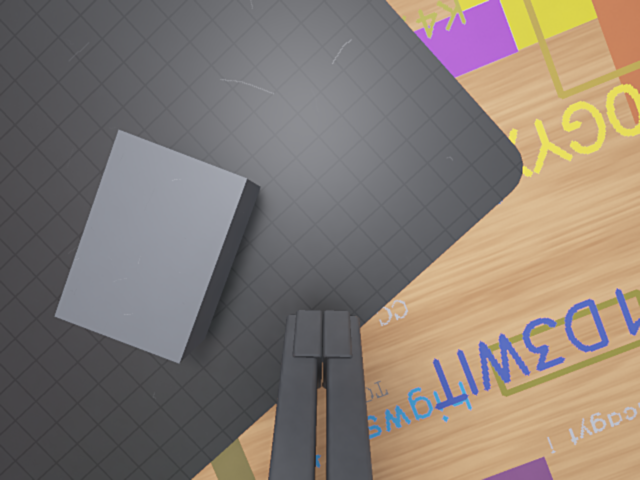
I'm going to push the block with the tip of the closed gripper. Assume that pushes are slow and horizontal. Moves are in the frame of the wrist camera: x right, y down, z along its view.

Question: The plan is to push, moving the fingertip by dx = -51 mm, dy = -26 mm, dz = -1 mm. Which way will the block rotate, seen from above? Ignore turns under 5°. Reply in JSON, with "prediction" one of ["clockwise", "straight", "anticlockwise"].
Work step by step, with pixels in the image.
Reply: The push goes from [322, 328] to [190, 260].
In the image, it goes mostly left.
The center of mass is at [166, 246].
The push's line passes through the center of mass.
Pushing left, through the center of mass, slides it with almost no turn.
Answer: {"prediction": "straight"}
